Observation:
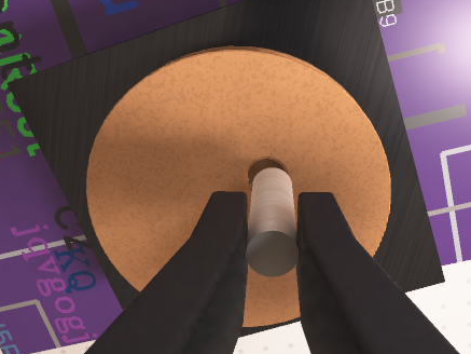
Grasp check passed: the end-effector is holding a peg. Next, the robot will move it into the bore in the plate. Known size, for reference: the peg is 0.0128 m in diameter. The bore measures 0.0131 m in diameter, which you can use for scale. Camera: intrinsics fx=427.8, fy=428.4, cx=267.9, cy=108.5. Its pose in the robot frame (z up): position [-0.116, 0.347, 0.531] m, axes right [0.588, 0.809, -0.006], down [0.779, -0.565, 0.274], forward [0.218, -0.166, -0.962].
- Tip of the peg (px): (272, 185)
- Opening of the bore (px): (266, 177)
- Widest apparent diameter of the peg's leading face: 39 px
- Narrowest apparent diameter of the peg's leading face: 36 px
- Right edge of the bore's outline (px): (285, 177)
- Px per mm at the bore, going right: 2.9
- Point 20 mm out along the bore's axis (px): (265, 206)
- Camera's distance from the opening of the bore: 14.8 cm
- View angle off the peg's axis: 26°
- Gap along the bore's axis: 8.1 mm
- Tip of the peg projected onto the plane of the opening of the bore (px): (272, 175)
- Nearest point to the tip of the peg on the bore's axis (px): (266, 188)
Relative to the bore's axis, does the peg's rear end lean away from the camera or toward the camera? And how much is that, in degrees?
0°
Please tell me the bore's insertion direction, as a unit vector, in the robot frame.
[0.00, 0.00, -1.00]
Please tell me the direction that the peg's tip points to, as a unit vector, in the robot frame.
[0.01, 0.00, -1.00]
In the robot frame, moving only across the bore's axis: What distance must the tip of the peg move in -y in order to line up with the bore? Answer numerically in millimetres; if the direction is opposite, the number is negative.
2.1
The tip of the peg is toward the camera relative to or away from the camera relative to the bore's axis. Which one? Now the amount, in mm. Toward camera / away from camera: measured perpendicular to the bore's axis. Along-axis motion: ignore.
Toward, 0.9 mm
